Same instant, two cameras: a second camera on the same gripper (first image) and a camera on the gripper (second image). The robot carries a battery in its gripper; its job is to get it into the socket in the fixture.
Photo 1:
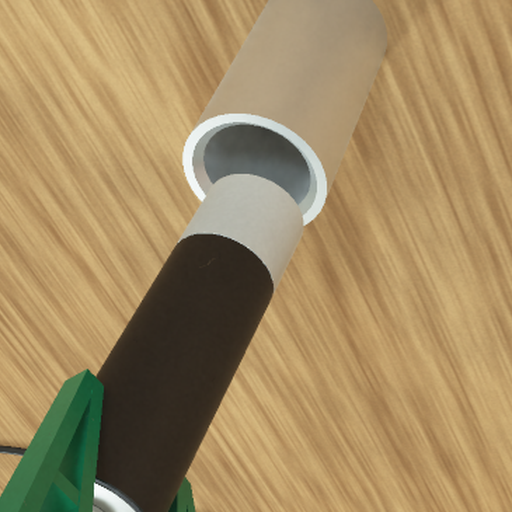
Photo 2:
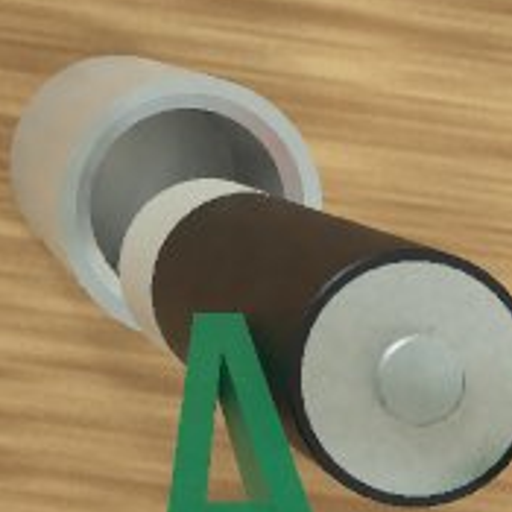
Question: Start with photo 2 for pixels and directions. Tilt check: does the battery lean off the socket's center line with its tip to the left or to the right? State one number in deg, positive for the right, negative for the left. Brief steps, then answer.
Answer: Tip at (208, 269)
50 mm back along its center line: (353, 345)
If it were straight, that would be at (331, 361)
The difference has a component of 22.3 px to the right
At about 12.81 px/mm, that's 22.3 / 12.81 = 1.7 mm
Its back end leans asin(1.7 / 50) = 2° that way, so its tip points to the left
Answer: -2

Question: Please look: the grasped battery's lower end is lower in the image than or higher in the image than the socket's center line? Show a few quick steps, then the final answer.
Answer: Tip at (208, 269), socket at (190, 208)
Gap along the axis ≈ 12.3 mm
Pushed straight in, it lands at (185, 252)
Its miss has a component of 44.5 px toward the bottom of the picture
Scale that way ≈ 9.41 px/mm
Offset = 44.5 / 9.41 = 4.7 mm
Answer: lower

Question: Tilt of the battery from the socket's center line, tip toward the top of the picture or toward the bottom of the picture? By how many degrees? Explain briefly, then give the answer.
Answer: Tip at (208, 269)
50 mm back along its center line: (353, 345)
If it were straight, that would be at (331, 361)
The difference has a component of 15.6 px toward the top of the picture
At about 12.93 px/mm, that's 15.6 / 12.93 = 1.2 mm
Its back end leans asin(1.2 / 50) = 1° that way, so its tip points toward the bottom of the picture
Answer: down, 1°
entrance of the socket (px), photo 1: (253, 175)
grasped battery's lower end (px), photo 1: (255, 214)
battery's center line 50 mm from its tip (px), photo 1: (137, 429)
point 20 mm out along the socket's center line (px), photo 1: (218, 246)
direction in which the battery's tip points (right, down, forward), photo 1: [0.36, -0.65, 0.67]
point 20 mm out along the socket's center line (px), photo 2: (228, 231)
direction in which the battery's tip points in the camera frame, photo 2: [-0.05, 0.05, 1.00]
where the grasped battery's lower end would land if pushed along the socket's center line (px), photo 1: (275, 171)
